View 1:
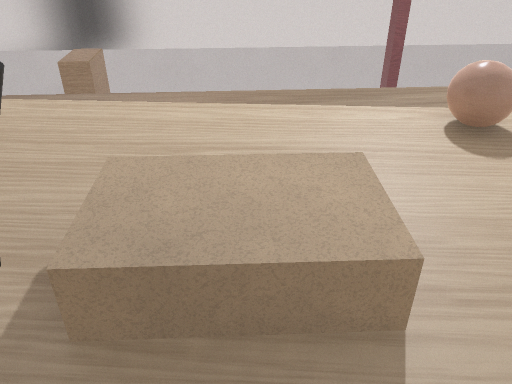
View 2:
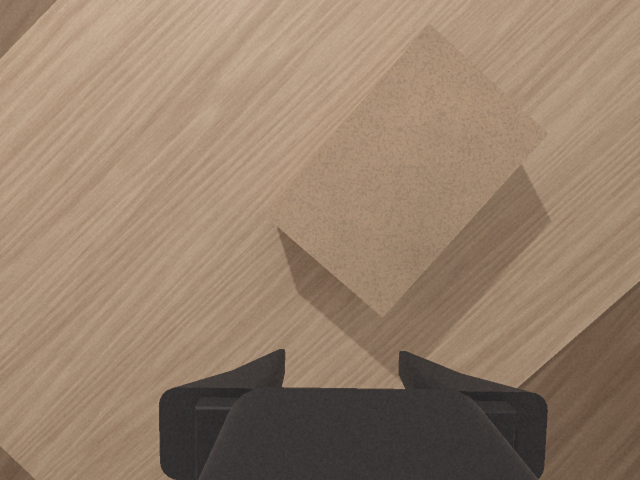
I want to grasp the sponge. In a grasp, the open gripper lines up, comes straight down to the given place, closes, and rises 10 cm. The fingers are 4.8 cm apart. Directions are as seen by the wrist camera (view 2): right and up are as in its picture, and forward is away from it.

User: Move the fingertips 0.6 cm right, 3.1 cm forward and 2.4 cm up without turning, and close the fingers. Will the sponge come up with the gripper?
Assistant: No
